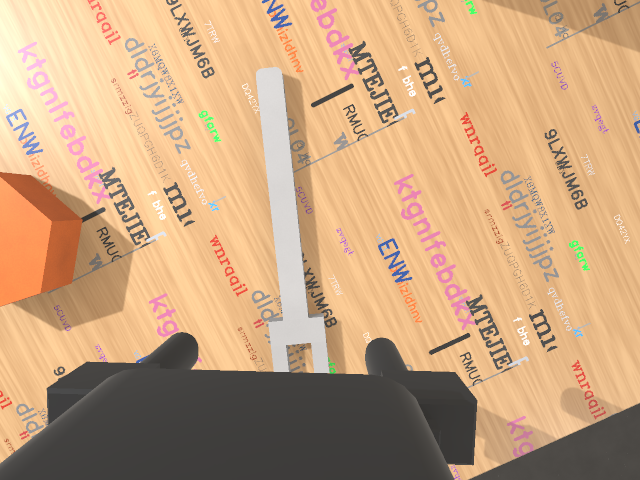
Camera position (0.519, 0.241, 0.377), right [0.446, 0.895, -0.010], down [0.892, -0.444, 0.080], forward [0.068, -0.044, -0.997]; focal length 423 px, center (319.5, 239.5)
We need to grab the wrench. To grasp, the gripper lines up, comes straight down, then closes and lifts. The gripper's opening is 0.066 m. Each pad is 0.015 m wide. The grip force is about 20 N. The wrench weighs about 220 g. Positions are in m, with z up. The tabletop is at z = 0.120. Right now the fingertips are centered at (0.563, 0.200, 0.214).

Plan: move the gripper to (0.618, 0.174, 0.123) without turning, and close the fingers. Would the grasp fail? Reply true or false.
true

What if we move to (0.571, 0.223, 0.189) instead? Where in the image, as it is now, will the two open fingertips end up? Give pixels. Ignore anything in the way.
(265, 325) and (411, 329)

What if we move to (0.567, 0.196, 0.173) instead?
(218, 333) and (352, 337)

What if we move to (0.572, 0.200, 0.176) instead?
(229, 339) and (364, 343)

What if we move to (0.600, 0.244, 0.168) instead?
(334, 345) and (465, 349)

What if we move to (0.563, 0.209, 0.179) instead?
(236, 318) and (374, 322)

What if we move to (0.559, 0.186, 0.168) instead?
(196, 325) and (326, 329)

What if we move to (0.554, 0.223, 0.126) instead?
(267, 271) and (377, 274)

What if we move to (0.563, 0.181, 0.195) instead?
(173, 355) and (321, 359)
